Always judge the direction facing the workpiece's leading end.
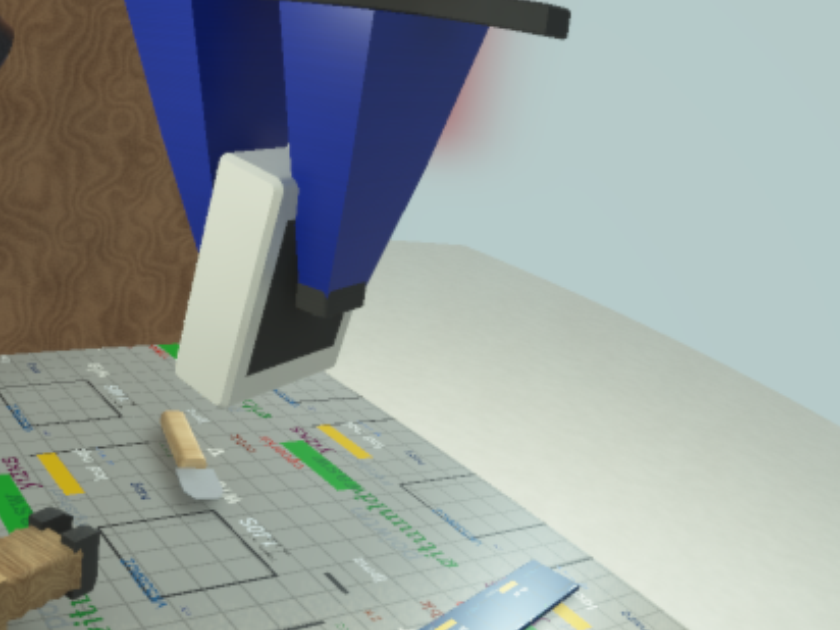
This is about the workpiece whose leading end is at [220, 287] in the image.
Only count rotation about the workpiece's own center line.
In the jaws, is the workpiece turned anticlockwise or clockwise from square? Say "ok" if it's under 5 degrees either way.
clockwise

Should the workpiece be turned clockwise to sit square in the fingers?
no
